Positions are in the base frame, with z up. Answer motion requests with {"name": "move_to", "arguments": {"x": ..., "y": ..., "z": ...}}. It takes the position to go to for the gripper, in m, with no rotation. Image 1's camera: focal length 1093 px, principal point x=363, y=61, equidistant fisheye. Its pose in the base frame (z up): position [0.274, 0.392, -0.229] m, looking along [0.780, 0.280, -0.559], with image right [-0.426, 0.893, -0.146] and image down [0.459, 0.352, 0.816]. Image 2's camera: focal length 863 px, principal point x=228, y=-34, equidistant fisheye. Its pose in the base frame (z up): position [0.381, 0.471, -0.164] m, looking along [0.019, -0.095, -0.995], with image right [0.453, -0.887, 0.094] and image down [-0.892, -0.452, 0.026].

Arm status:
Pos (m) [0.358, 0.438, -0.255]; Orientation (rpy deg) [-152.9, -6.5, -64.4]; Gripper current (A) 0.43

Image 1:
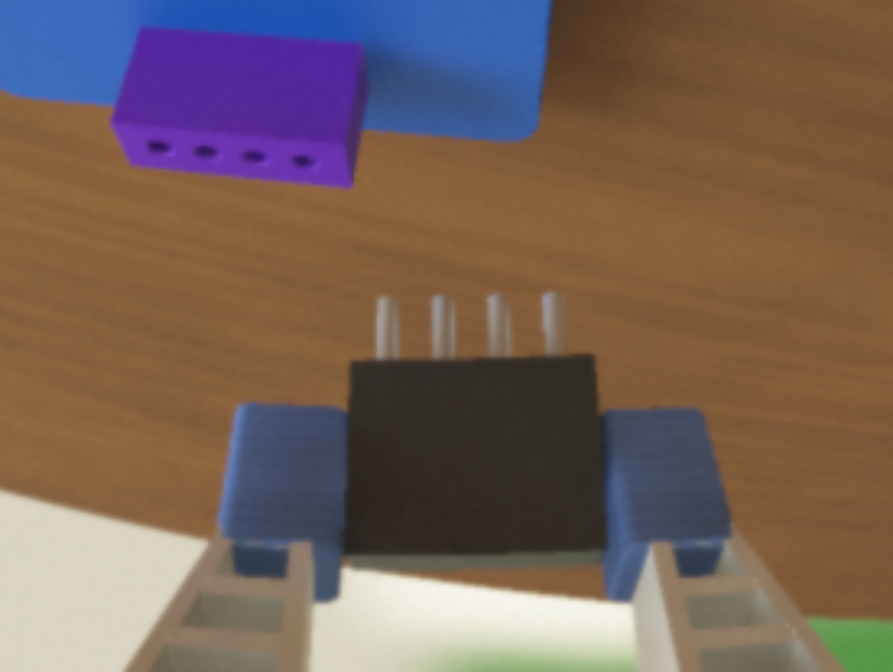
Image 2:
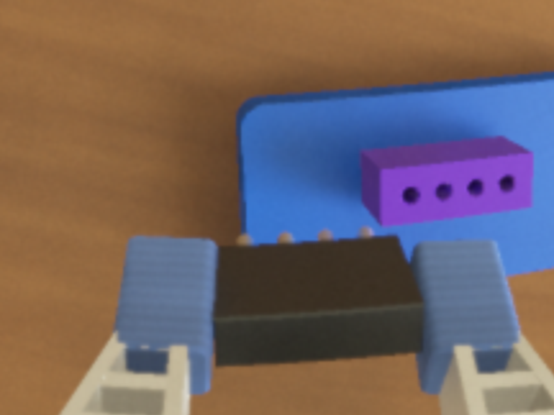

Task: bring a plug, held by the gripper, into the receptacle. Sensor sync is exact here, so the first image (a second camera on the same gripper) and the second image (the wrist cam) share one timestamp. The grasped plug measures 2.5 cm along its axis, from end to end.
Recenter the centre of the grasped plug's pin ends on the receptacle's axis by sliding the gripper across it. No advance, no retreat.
{"name": "move_to", "arguments": {"x": 0.371, "y": 0.416, "z": -0.255}}
